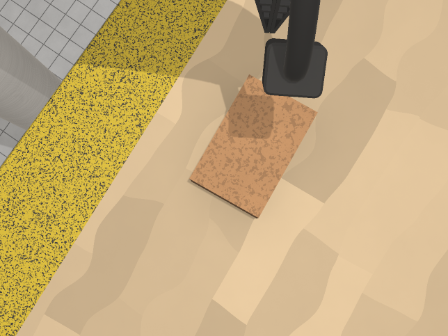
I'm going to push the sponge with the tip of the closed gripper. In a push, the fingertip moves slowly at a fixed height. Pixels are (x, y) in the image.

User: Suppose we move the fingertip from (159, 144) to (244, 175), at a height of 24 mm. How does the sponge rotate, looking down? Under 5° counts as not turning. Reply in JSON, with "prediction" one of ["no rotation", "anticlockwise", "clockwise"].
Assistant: {"prediction": "anticlockwise"}
